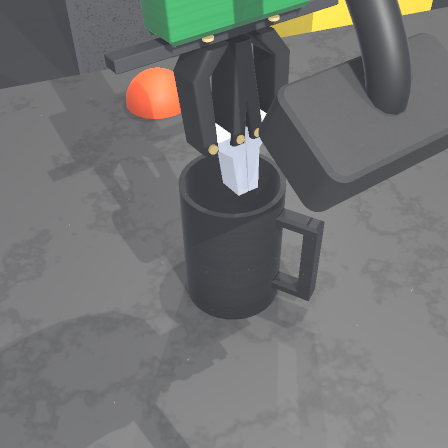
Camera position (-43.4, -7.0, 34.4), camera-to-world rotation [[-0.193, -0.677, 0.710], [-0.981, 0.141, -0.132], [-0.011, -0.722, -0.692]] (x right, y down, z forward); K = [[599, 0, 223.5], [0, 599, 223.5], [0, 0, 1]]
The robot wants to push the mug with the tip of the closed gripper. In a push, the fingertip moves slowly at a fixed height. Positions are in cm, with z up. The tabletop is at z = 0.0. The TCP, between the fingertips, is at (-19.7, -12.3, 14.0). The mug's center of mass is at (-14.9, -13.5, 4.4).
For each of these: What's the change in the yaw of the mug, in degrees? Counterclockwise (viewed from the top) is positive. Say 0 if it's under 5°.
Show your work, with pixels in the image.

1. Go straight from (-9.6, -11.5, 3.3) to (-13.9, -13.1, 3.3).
Center of mass: (240, 244)
Path: (200, 210) to (232, 246)
The line of the push goes through the center of mass.
That leaves almost no lever to turn it.
Answer: 0
